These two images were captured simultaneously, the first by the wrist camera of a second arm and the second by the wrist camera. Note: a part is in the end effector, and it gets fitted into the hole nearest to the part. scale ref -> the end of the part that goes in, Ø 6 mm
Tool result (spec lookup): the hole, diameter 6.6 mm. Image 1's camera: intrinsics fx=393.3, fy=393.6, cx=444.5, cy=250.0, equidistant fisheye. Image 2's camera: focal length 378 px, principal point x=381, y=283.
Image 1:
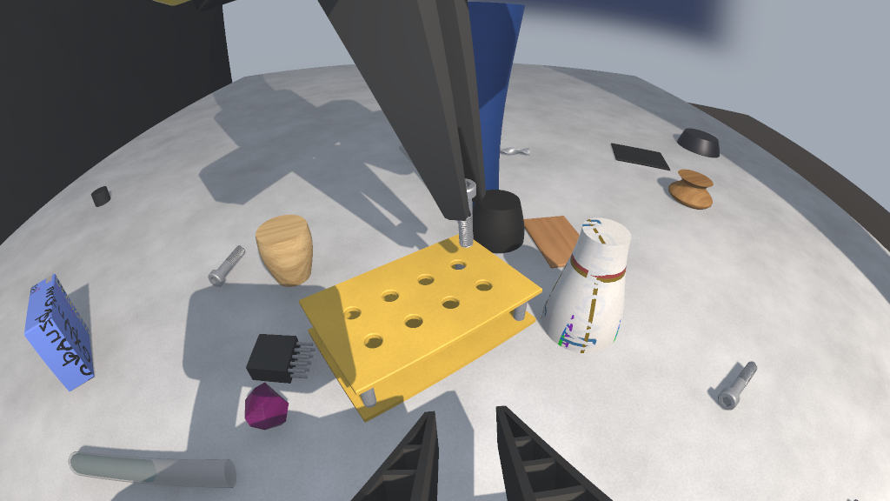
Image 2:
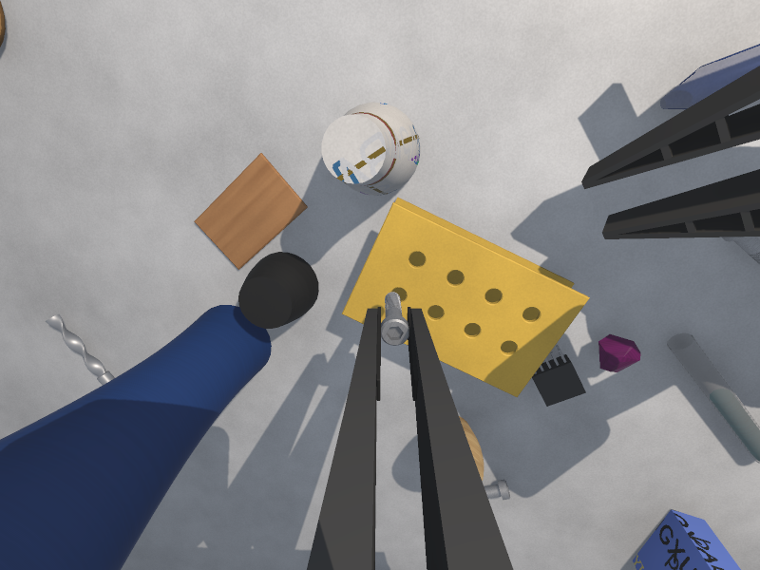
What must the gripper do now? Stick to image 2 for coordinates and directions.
Swing the part's tail end 8 degrees left, pivoting on its tip. Move the part 0.20 cm right and 0.25 cm farther from the camera. Then slide it straight in.
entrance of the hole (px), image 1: x=458, y=264
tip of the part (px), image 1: x=466, y=243
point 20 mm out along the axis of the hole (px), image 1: x=459, y=225
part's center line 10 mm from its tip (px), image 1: x=465, y=224
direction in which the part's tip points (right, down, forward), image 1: [0.07, 0.74, 0.67]
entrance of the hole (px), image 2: x=398, y=295
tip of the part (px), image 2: x=392, y=298
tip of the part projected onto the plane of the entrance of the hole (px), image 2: x=395, y=288
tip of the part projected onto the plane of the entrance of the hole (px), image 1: x=465, y=264
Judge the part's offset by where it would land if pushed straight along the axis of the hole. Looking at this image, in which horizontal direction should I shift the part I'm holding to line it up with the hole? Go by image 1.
To the left.
